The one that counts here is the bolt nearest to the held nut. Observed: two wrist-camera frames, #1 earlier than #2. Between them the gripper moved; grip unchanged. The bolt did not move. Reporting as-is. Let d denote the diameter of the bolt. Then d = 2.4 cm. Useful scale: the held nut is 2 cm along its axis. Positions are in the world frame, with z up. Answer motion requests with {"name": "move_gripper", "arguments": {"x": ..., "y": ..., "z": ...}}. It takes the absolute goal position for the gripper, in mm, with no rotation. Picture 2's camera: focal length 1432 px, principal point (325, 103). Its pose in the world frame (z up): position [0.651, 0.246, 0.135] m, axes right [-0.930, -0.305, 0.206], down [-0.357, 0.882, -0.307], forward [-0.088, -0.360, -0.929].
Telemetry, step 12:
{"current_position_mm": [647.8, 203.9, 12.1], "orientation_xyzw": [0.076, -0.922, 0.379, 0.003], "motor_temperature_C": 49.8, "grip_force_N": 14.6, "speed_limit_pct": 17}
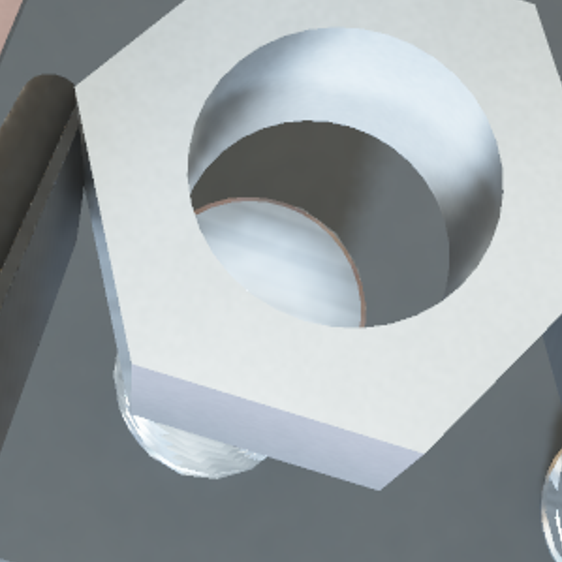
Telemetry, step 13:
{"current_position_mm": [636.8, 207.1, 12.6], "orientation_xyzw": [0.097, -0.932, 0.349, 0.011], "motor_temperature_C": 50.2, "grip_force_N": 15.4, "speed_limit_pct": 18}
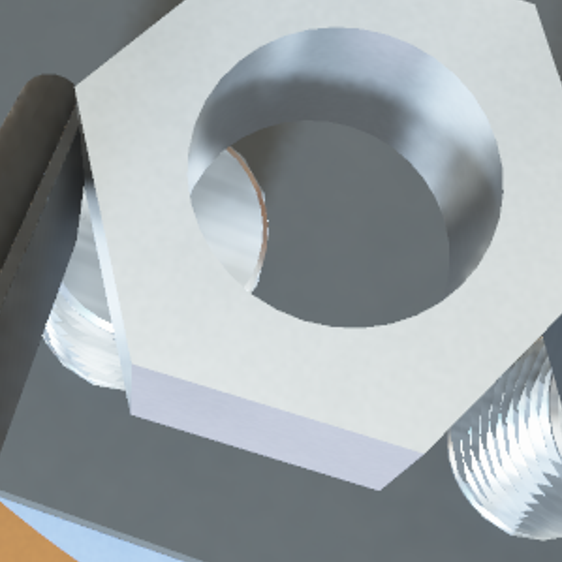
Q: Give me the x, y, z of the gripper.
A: [636.8, 207.1, 12.6]

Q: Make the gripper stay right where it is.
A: {"name": "move_gripper", "arguments": {"x": 636.8, "y": 207.1, "z": 12.6}}

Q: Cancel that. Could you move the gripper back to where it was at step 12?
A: {"name": "move_gripper", "arguments": {"x": 647.8, "y": 203.9, "z": 12.1}}
